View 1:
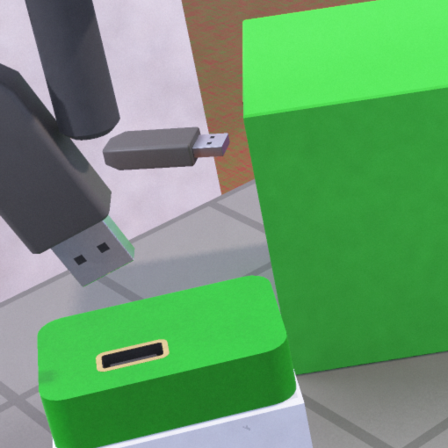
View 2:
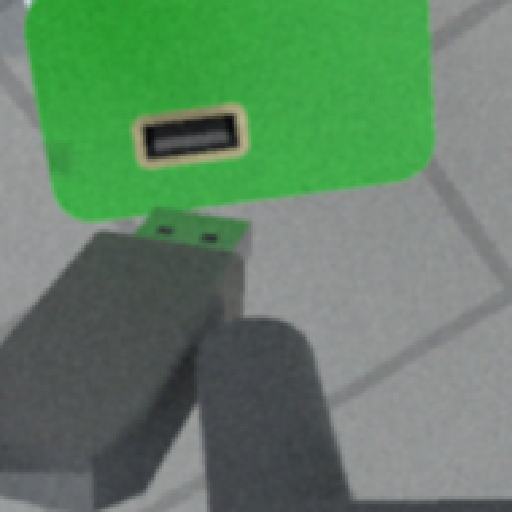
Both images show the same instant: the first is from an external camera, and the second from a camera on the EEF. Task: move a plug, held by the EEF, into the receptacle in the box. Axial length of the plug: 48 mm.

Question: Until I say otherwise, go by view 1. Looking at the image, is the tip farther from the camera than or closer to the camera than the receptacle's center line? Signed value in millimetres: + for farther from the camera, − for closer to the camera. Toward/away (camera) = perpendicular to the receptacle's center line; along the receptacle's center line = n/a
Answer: -3
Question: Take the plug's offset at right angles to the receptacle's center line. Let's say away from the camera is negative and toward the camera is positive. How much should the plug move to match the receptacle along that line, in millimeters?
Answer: -3 mm
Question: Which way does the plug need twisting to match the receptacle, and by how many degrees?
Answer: Counterclockwise, 7.8°
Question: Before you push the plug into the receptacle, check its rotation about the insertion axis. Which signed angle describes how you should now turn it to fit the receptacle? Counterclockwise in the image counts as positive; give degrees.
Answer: +7.8°
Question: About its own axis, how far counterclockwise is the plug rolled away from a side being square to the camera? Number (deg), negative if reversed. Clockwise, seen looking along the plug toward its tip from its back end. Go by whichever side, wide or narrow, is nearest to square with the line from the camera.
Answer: -22.3
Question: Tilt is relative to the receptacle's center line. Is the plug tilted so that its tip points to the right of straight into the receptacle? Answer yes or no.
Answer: yes
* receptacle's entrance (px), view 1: (132, 355)
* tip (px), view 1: (109, 268)
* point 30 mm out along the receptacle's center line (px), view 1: (100, 229)
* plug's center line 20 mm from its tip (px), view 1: (49, 193)
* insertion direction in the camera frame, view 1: [0.11, 0.87, 0.48]
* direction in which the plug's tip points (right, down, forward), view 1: [0.46, 0.72, 0.52]
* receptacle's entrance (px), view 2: (190, 136)
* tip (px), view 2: (203, 230)
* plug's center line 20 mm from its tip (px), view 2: (143, 314)
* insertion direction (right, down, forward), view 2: [0.01, -0.43, 0.90]
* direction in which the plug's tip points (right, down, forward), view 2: [0.37, -0.46, 0.80]
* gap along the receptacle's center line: 23 mm
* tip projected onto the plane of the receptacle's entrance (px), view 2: (193, 159)
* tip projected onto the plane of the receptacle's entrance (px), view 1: (133, 363)
